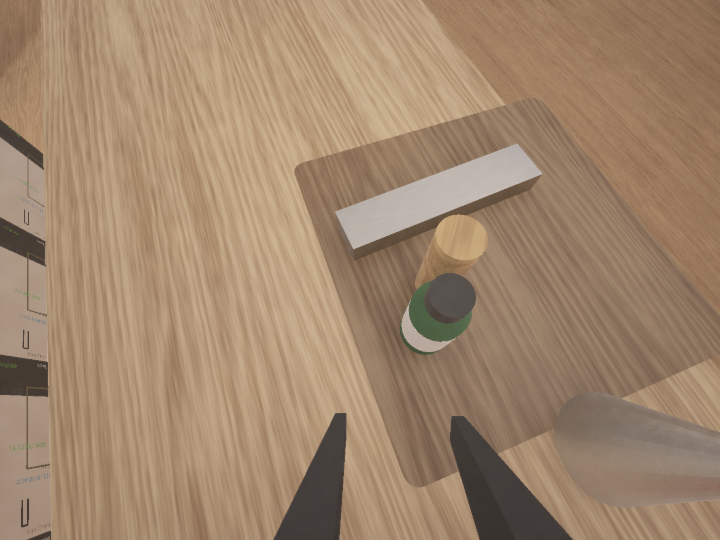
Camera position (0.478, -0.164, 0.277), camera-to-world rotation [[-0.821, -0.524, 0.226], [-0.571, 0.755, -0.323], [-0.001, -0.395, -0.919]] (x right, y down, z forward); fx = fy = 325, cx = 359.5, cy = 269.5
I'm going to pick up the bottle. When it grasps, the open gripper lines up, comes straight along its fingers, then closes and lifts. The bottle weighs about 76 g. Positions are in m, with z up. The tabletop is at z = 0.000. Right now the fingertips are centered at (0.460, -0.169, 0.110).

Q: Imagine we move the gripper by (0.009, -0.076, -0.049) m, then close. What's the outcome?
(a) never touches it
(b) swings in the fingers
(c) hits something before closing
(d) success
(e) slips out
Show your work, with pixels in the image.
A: Open fingertips: (404, 312) and (474, 313)
Their height above the table: 0.061 m
Way in: clear.
The fingers overlap it by 0.030 m from their tips.
Width at the pads: 0.040 m
Once gripped, the pads press on it head-on.
Weight: about 76 g
Center of mass: (433, 317)
The pads can hold that.
Answer: d

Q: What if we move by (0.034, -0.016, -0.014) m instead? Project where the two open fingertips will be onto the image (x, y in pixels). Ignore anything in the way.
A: (313, 356) and (402, 358)

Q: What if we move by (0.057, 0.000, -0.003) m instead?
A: (256, 353) and (350, 356)
